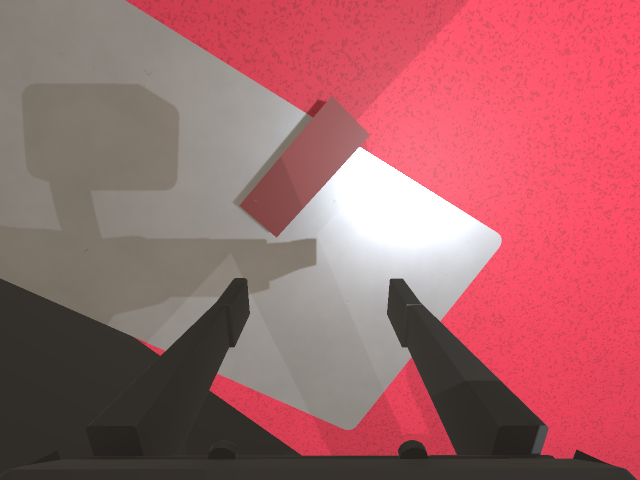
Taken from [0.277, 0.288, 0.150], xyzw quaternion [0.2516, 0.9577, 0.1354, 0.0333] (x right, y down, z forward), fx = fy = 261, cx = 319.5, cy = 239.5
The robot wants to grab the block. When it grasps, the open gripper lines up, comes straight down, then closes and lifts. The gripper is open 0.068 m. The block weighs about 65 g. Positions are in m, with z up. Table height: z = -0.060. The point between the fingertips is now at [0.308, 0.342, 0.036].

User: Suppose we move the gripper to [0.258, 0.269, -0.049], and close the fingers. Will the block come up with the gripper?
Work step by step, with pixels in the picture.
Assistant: Open fingertips: [281, 125] and [377, 126]
Their height above the table: 0.011 m
Way in: clear.
The fingers overlap it by 0.010 m from their tips.
Width at the pads: 0.049 m
Once gripped, the pads press on it about 15° from head-on.
Weight: about 65 g
Center of mass: [303, 171], 0.038 m horizontally from the middle of where it's gripped
The pads can hold that.
Answer: Yes.
